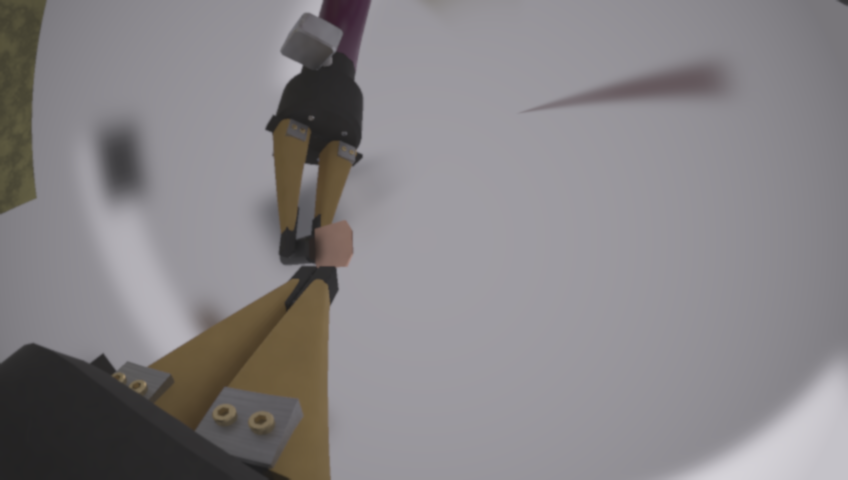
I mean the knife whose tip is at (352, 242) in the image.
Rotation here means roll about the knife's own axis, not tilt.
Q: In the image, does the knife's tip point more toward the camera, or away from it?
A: Toward
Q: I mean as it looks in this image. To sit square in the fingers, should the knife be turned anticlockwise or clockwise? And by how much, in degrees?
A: 13 degrees clockwise
